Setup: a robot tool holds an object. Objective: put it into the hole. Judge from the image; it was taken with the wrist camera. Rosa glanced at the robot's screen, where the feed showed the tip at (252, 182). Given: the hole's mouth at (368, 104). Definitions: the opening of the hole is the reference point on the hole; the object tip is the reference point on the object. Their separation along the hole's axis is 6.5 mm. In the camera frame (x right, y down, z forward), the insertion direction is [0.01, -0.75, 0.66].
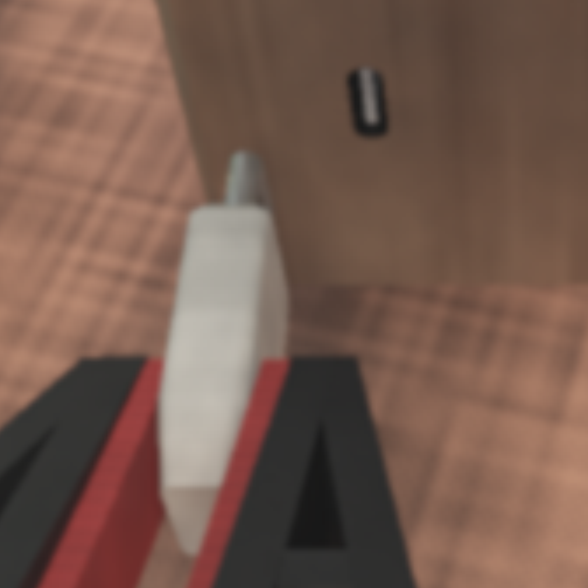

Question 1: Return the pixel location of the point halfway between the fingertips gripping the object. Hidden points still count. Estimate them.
(223, 410)
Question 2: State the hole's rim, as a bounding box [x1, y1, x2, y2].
[346, 68, 389, 138]
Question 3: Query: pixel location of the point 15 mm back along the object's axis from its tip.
(229, 346)
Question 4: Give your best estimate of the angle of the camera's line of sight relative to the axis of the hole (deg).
50
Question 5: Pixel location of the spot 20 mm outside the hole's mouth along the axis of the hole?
(350, 314)
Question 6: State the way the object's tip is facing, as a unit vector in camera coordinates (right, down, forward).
[0.01, -0.75, 0.66]
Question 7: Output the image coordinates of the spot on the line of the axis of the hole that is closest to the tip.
(362, 167)
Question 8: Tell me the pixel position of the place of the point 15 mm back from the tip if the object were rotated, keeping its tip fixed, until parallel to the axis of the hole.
(229, 346)
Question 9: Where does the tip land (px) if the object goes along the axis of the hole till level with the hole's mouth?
(261, 119)
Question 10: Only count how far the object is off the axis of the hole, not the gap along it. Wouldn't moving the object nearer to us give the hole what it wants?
Yes
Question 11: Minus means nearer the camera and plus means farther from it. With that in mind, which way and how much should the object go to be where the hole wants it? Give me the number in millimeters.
-3.3 mm
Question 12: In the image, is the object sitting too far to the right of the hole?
No
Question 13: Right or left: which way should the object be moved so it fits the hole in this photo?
right
